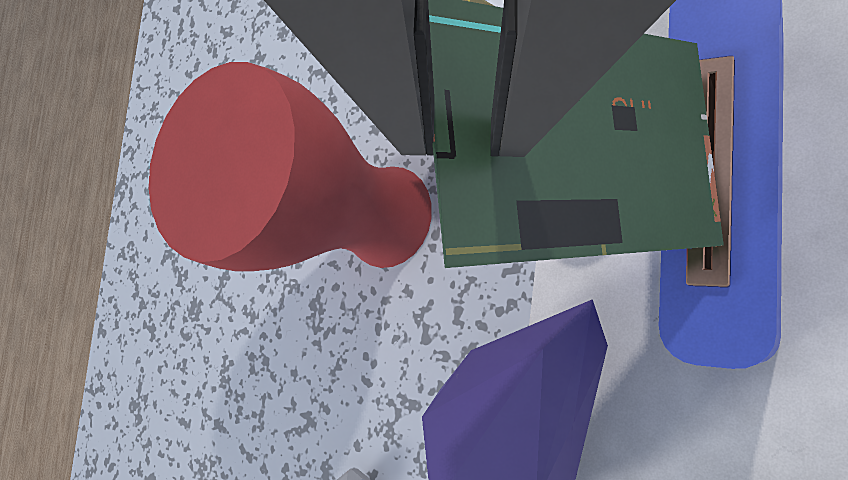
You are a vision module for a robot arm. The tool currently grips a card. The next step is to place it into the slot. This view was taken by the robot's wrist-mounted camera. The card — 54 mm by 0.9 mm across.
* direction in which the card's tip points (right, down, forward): [0.85, -0.04, 0.52]
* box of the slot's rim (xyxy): [704, 74, 715, 265]
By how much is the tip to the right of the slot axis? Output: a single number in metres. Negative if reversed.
0.0023
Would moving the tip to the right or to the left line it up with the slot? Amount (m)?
0.0023 m left
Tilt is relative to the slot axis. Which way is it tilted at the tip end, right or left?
right
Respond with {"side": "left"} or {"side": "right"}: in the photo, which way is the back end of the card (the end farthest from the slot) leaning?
{"side": "left"}
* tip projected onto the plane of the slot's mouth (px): [712, 151]
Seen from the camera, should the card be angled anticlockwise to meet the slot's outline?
No
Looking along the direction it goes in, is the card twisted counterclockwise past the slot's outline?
Yes.
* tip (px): [709, 143]
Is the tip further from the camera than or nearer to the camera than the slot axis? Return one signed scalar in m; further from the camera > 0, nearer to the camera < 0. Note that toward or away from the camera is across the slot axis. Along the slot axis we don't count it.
0.0043
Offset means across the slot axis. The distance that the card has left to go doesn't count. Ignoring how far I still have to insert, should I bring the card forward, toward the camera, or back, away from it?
I should bring it forward.
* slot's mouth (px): [709, 168]
